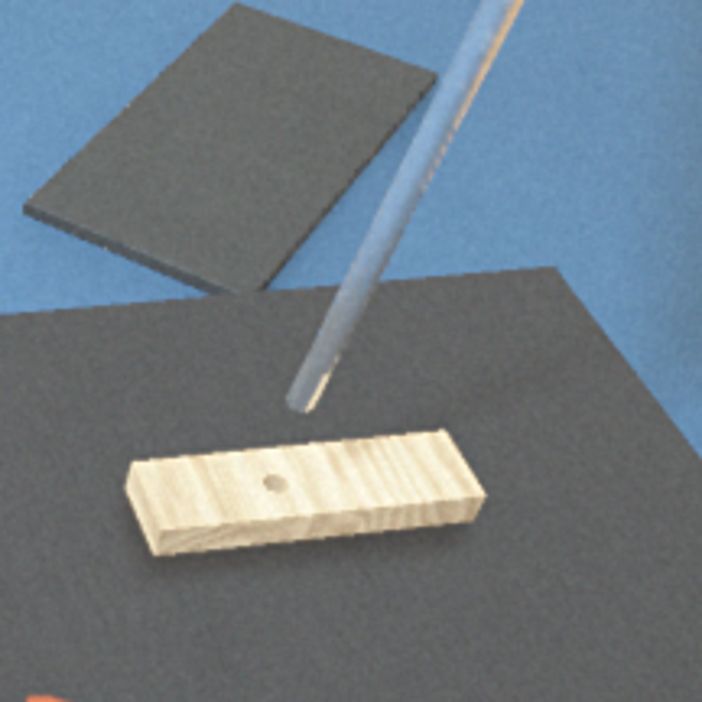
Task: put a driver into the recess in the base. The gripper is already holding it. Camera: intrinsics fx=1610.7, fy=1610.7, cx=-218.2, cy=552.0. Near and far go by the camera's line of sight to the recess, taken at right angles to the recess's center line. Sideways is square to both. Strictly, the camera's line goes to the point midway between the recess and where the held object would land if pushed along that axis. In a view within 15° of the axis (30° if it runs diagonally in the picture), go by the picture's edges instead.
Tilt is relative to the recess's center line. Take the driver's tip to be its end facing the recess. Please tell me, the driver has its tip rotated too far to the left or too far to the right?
Too far to the left.
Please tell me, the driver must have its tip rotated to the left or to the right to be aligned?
To the right.
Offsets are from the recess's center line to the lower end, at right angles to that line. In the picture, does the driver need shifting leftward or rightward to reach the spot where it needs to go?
It needs shifting rightward.
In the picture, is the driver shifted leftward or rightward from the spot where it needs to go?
It's shifted leftward.
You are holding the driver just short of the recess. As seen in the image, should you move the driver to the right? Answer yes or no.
Yes
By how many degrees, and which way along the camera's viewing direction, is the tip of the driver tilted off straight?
5° away from the camera
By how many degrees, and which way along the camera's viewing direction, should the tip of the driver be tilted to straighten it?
5° toward the camera
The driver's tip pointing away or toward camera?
away
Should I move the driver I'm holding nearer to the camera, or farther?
I should move it farther.
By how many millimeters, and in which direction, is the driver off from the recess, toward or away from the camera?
8 mm toward the camera
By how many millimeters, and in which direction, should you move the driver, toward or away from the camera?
8 mm away from the camera
